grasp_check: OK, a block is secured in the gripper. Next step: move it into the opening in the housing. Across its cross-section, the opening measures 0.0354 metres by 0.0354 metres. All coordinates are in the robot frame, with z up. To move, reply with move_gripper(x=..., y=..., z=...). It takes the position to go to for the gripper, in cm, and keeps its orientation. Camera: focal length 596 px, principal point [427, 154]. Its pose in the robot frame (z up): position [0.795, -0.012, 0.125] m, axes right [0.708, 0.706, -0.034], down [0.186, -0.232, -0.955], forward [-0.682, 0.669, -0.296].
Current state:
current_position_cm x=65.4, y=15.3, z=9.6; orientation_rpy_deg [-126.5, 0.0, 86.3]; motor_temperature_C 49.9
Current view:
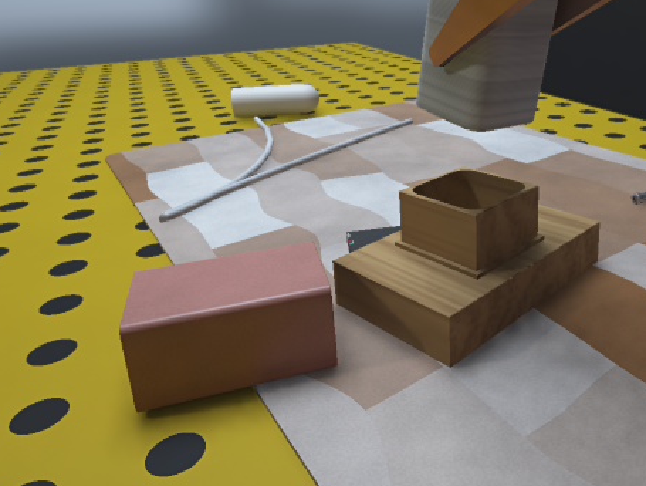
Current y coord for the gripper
15.3
